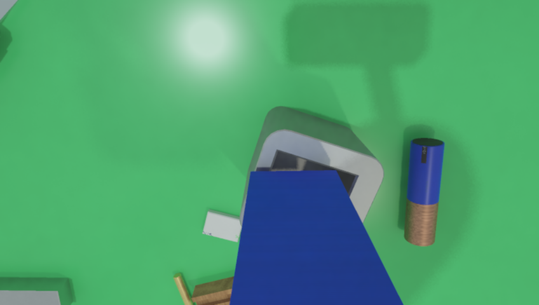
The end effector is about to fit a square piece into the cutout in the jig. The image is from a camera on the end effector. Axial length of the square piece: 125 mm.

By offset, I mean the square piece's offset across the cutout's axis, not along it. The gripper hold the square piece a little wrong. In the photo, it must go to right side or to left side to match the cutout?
Right side
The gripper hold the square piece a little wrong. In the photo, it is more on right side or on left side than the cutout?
Left side
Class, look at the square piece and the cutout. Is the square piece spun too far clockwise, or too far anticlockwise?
anticlockwise
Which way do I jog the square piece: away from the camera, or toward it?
toward
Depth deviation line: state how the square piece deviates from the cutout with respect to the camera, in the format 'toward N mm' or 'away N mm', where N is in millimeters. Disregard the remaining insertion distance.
away 1 mm
